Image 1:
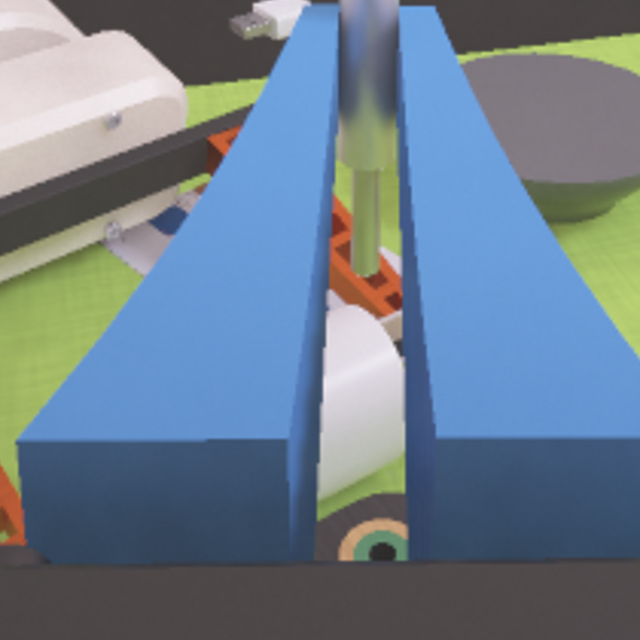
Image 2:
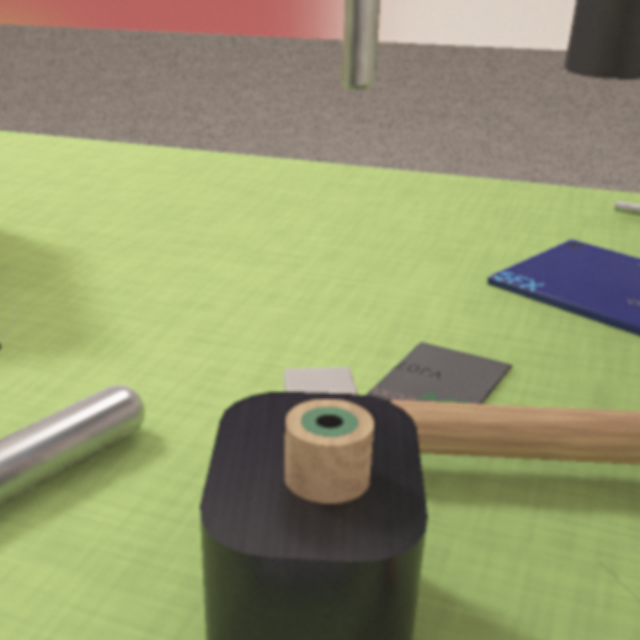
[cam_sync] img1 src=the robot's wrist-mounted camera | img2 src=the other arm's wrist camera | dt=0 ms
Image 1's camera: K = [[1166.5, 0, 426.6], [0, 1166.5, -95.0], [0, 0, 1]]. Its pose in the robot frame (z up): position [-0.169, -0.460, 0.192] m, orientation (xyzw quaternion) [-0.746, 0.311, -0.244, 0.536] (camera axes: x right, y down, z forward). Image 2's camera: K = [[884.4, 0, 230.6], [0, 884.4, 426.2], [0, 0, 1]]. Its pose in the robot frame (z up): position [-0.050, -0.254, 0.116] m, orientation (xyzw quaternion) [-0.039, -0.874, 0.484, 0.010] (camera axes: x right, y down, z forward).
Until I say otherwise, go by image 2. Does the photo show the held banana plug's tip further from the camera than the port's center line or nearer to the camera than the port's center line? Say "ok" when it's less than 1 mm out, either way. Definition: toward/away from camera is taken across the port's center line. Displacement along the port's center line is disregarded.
nearer
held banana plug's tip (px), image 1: x=365, y=270
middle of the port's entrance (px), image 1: x=382, y=554
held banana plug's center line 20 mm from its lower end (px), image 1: x=367, y=142
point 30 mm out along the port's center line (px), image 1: x=386, y=388
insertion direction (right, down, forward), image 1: [-0.03, 0.95, 0.31]
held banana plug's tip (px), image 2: x=357, y=86
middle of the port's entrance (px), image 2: x=329, y=421
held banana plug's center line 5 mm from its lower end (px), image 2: x=360, y=40
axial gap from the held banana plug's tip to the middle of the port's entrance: 47.9 mm
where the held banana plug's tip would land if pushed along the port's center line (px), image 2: x=339, y=435
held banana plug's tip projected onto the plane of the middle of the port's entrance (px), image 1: x=361, y=542
